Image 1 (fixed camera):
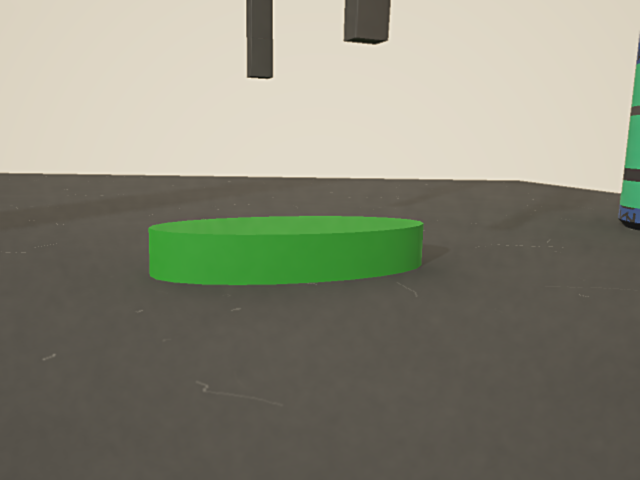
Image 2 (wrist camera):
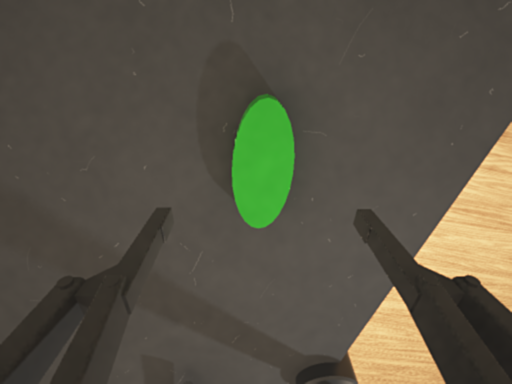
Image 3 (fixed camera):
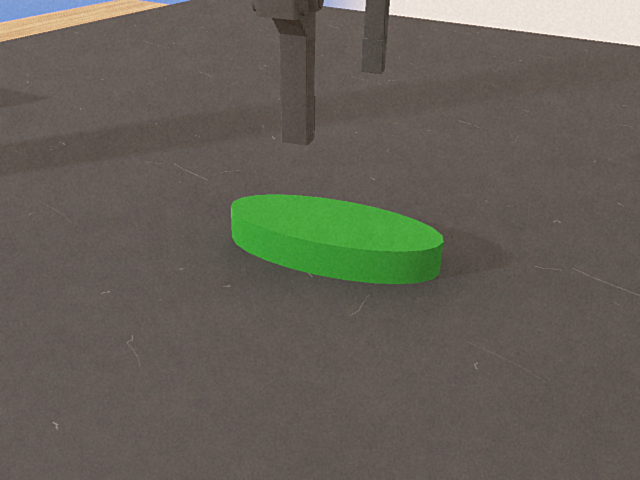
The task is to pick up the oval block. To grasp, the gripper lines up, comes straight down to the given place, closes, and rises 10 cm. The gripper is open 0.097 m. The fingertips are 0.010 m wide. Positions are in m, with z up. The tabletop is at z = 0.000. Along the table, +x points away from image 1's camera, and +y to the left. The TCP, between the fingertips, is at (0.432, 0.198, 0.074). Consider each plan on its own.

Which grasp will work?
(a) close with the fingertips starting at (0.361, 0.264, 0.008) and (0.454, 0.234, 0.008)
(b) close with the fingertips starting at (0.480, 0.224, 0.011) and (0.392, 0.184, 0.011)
(b)
